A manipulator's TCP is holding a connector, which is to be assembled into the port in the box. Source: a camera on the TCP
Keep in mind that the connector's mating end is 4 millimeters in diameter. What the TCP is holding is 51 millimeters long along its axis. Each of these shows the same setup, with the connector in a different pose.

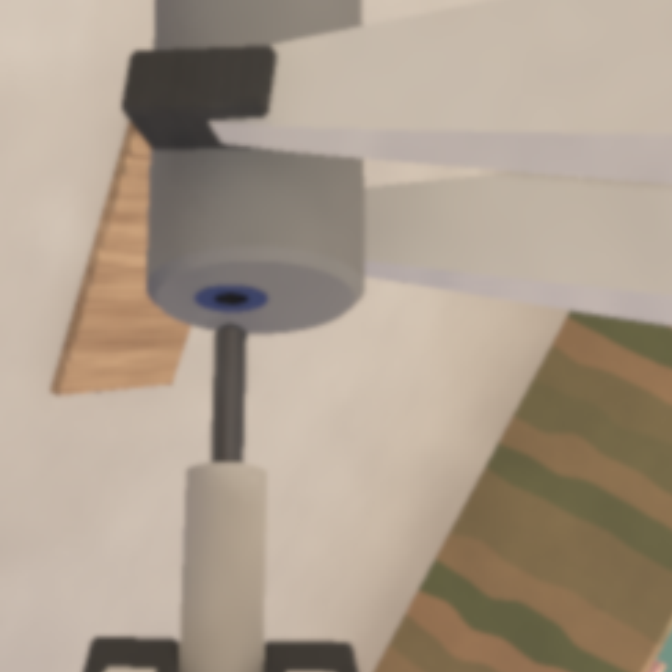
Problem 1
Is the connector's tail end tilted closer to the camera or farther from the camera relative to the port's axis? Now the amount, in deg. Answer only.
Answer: 0.0 deg
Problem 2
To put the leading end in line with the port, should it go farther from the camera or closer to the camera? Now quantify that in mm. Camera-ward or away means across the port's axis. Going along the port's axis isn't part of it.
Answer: Farther, 1.3 mm
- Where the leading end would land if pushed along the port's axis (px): [231, 294]
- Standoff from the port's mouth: 4.3 mm

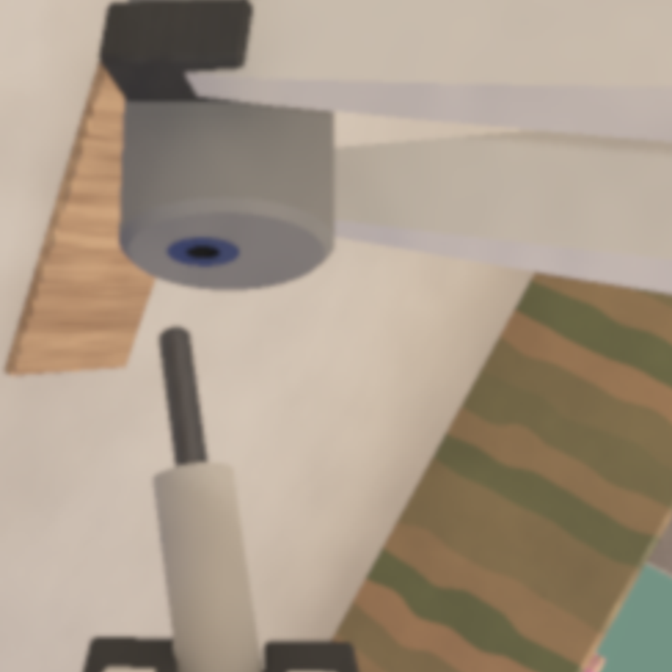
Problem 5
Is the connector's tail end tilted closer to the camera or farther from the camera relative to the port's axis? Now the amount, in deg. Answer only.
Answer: Closer, 0.2 deg
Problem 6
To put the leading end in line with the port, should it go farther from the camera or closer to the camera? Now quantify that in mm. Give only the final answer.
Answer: Farther, 1.9 mm
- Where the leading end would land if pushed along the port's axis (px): [175, 245]
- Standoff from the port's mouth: 11.1 mm

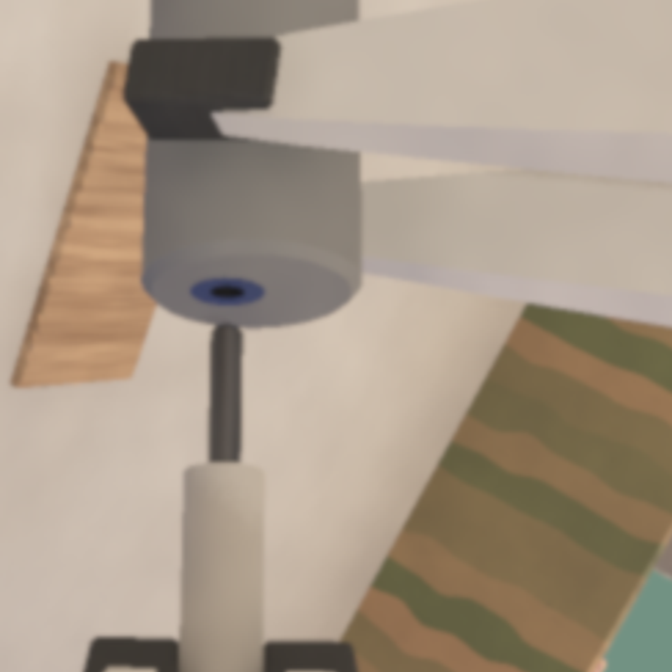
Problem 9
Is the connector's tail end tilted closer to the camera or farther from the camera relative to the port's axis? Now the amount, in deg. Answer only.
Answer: 0.0 deg
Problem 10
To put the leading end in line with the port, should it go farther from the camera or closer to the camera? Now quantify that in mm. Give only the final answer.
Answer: 0.0 mm
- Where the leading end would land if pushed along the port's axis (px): [227, 291]
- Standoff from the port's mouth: 4.6 mm

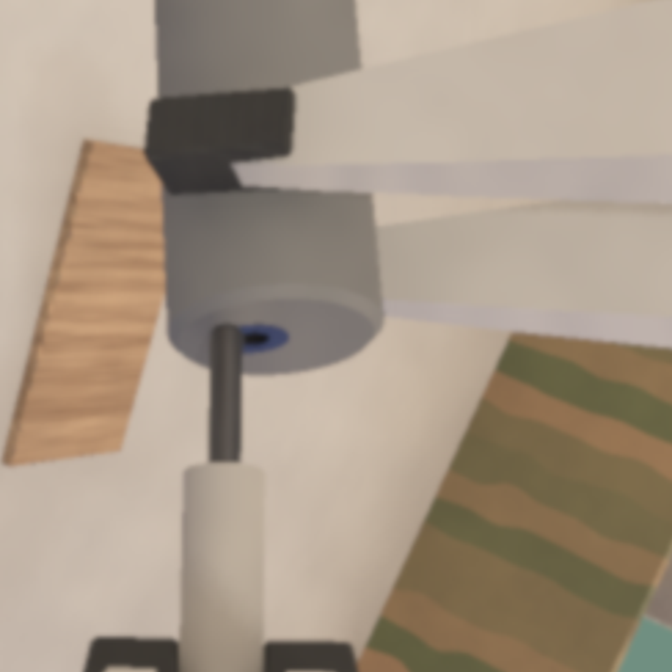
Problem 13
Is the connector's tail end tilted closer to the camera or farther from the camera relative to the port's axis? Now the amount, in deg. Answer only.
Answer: Farther, 2.8 deg
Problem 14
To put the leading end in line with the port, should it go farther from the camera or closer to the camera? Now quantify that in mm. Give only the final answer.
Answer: Farther, 4.6 mm
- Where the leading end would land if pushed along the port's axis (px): [226, 325]
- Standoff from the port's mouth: 0.3 mm

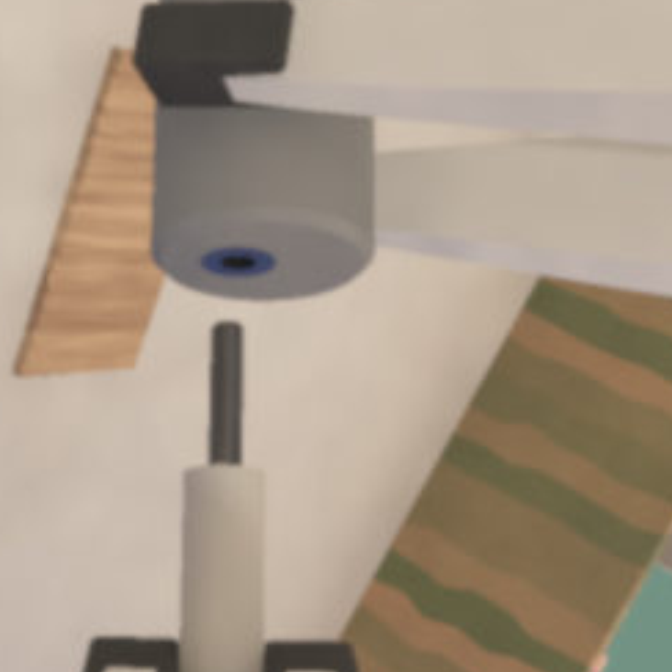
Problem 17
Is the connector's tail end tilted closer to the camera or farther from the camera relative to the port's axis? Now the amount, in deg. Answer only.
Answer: Farther, 3.3 deg
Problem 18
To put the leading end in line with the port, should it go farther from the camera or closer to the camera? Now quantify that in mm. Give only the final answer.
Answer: Closer, 1.1 mm
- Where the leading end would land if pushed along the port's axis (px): [228, 265]
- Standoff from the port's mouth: 7.4 mm

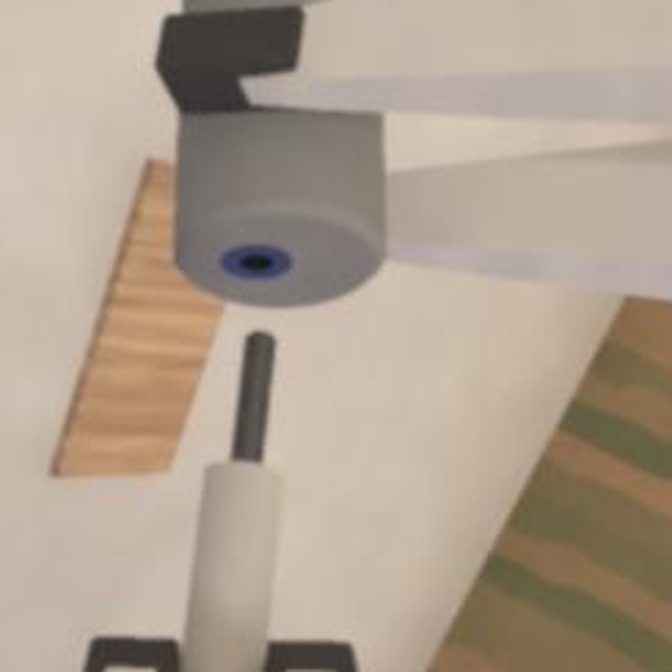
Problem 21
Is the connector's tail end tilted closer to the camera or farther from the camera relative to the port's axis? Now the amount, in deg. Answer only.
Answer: Farther, 1.9 deg
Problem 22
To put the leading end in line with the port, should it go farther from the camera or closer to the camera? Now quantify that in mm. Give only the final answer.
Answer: Farther, 1.0 mm
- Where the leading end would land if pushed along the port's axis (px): [262, 258]
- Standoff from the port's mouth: 10.6 mm

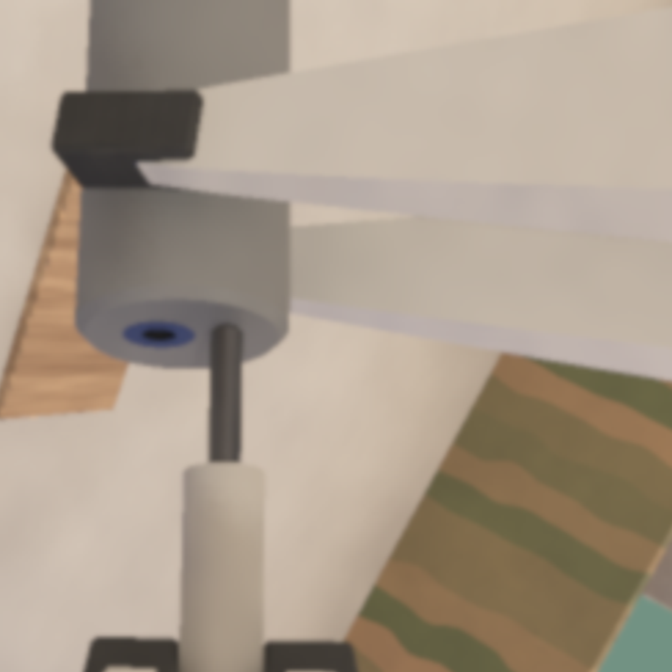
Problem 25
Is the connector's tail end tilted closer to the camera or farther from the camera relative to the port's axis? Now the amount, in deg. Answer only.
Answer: Farther, 1.1 deg
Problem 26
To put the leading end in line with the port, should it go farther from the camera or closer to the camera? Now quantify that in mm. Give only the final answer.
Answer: Farther, 5.6 mm
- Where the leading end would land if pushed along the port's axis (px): [226, 319]
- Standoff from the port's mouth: 1.1 mm

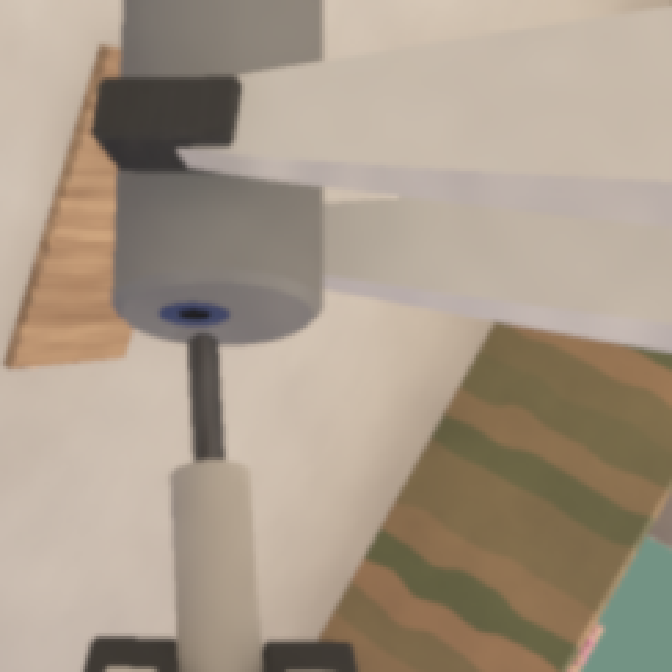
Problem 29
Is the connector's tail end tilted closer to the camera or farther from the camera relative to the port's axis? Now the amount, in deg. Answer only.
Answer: Closer, 7.6 deg
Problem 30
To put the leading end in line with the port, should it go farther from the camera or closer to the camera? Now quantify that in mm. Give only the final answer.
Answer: Farther, 3.6 mm
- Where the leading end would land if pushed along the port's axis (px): [203, 304]
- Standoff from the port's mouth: 4.3 mm
